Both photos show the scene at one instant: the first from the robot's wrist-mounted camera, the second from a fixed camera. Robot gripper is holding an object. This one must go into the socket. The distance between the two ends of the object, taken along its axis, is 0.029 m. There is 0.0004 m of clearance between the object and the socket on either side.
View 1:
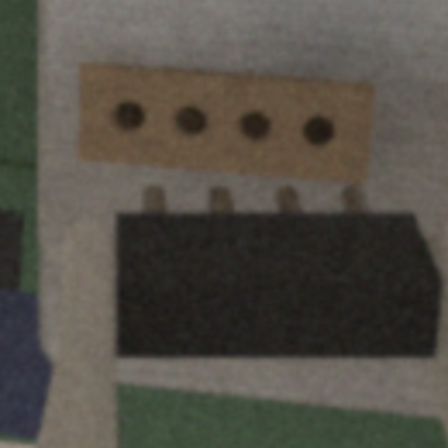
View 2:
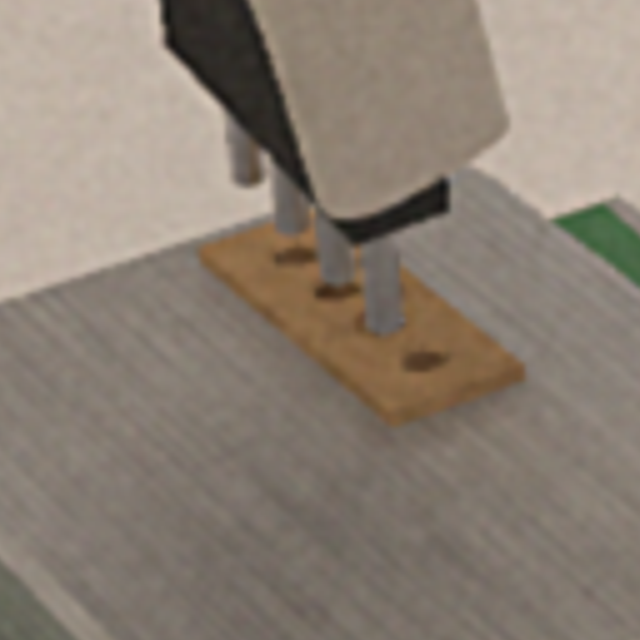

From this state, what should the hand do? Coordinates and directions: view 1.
Swing the object's rear end 10.1° left, pivoting on its leading end. Shift the object 5.7 mm left and 4.3 mm closer to the camera. Then push it straight in.

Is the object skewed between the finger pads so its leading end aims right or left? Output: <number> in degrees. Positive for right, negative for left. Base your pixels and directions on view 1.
0.0

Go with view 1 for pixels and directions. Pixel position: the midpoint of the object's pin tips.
(253,196)

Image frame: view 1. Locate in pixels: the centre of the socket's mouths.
(222,125)

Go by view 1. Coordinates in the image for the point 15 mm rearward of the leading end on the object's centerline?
(265,256)

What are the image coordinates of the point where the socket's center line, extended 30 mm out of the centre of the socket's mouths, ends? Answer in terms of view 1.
(192,228)

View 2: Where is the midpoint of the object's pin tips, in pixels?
(315,248)

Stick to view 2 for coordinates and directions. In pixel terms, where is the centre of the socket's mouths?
(357,304)

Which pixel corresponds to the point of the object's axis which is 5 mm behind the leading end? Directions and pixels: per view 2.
(311,202)

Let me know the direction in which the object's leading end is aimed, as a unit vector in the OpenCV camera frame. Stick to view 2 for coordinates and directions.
[-0.04, 0.71, 0.71]

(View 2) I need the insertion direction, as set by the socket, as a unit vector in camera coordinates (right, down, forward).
[0.04, 0.81, 0.59]

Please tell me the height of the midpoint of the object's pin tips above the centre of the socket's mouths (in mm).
9.4

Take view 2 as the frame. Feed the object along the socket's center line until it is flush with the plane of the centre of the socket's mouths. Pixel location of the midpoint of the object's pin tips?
(329,344)

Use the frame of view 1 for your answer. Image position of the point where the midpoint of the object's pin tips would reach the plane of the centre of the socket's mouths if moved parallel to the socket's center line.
(259,166)
